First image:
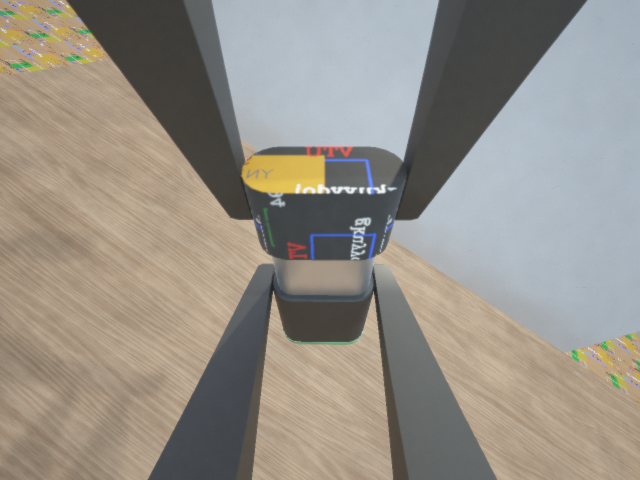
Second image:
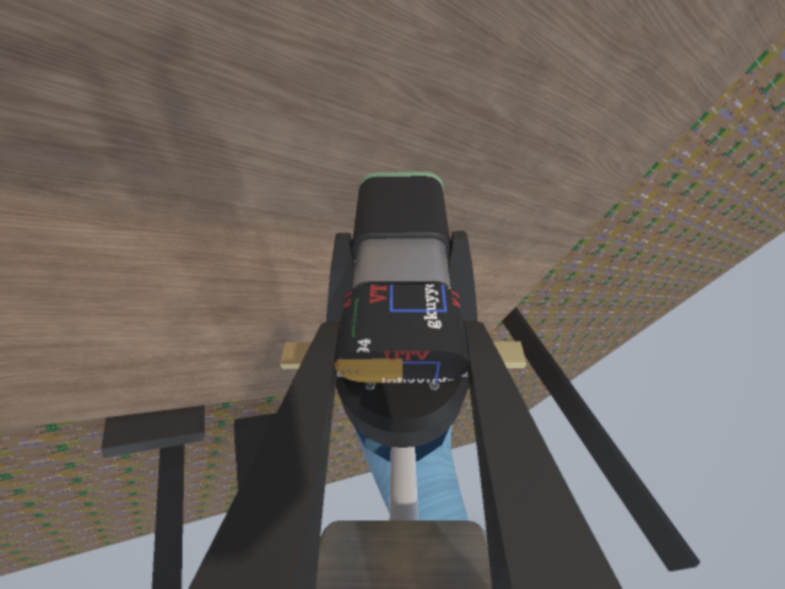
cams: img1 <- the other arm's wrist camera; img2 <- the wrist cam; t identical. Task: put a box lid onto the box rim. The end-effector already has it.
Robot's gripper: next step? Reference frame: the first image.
It's lined up and straight, so slide it straight on.

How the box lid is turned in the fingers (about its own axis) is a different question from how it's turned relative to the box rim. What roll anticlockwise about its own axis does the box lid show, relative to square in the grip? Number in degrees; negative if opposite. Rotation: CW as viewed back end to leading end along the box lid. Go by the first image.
0

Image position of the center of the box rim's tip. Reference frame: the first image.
[323, 242]

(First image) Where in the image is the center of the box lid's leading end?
[323, 235]

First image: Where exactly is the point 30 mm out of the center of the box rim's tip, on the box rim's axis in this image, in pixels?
[324, 155]

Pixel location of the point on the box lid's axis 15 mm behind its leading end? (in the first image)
[323, 195]

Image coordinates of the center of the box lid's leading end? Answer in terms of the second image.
[401, 302]

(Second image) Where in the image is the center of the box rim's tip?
[401, 294]

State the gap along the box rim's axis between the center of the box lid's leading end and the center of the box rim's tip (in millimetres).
3.6

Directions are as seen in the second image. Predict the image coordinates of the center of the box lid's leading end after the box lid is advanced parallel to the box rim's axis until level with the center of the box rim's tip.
[401, 294]

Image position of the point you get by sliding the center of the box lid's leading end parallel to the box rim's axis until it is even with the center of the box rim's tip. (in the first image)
[323, 242]
